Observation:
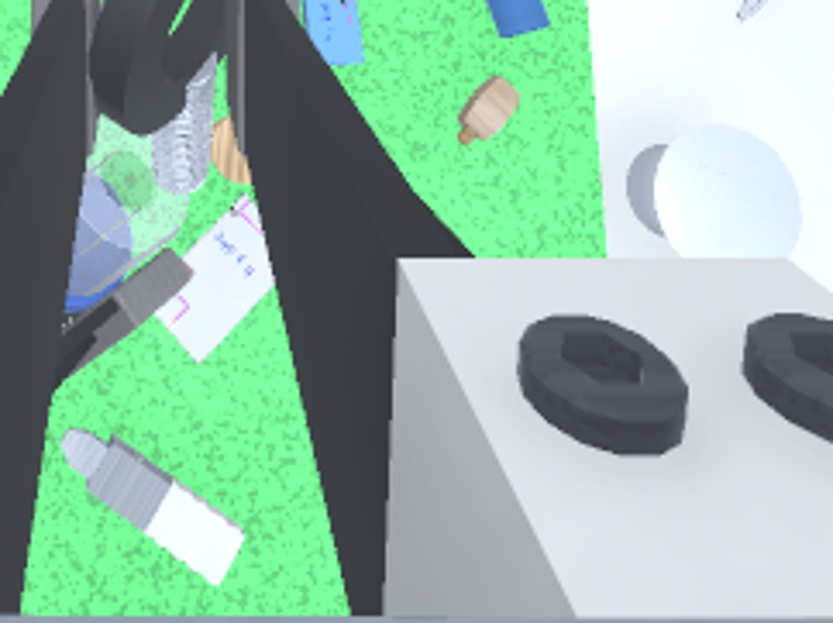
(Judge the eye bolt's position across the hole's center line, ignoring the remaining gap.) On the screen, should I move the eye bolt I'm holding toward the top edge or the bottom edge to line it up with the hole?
top

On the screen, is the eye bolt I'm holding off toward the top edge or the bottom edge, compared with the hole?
bottom

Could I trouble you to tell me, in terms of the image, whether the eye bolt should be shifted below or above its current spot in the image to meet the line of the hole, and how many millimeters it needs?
Above, 4.4 mm

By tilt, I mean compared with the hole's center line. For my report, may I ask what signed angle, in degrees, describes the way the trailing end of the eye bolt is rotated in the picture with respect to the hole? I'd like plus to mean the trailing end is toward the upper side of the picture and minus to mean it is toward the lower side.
+21°

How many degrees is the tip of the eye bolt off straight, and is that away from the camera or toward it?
23°, away from the camera

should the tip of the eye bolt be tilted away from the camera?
no

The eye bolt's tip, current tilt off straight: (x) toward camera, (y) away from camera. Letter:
y
